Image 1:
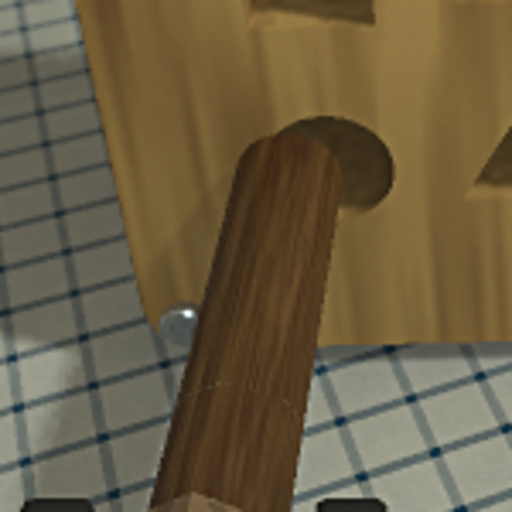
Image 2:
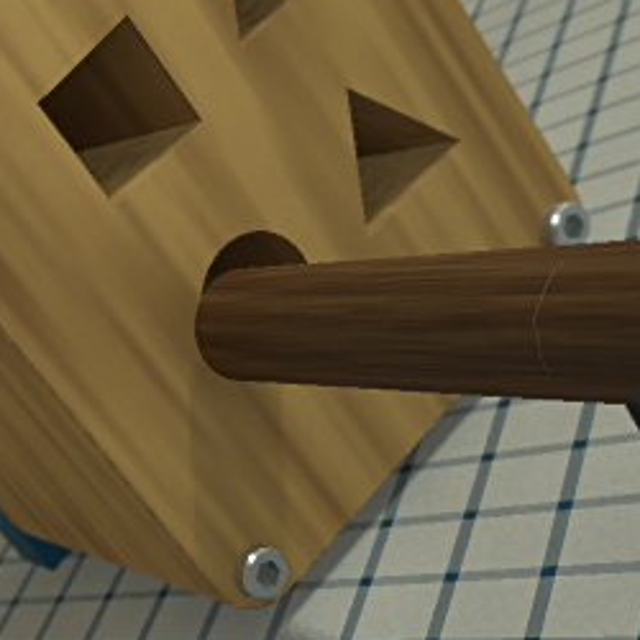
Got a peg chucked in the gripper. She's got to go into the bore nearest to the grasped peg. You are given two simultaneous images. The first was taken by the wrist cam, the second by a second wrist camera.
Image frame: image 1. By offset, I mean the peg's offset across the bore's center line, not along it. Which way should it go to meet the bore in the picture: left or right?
Right
